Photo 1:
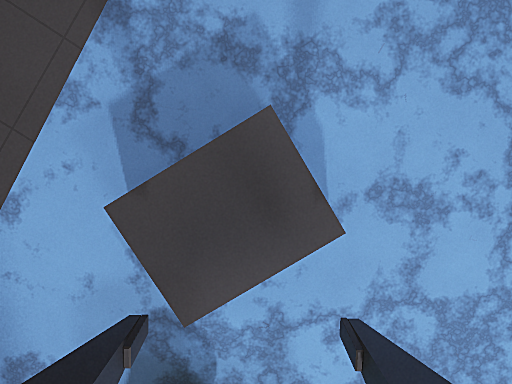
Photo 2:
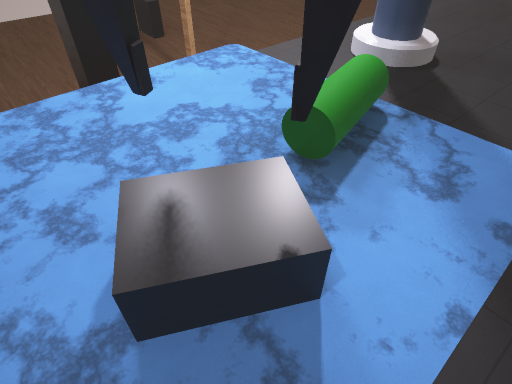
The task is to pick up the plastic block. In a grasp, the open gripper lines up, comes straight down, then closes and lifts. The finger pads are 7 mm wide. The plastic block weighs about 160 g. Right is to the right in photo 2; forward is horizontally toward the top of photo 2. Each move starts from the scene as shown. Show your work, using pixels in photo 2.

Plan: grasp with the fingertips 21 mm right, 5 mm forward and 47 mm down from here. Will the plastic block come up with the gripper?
Open fingertips: [208, 168] and [327, 193]
Their height above the table: 23 mm
Way in: clear.
The fingers overlap it by 13 mm from their tips.
They meet a corner or a slope.
That's too steep for friction to hold.
Answer: No.

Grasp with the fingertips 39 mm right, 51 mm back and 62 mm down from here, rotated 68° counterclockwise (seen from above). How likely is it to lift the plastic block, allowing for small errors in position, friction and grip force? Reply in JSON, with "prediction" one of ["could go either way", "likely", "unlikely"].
Open fingertips: [257, 347] and [344, 244]
Their height above the table: 8 mm
Way in: clear.
The fingers overlap it by 28 mm from their tips.
They meet a corner or a slope.
That's too steep for friction to hold.
Answer: {"prediction": "unlikely"}
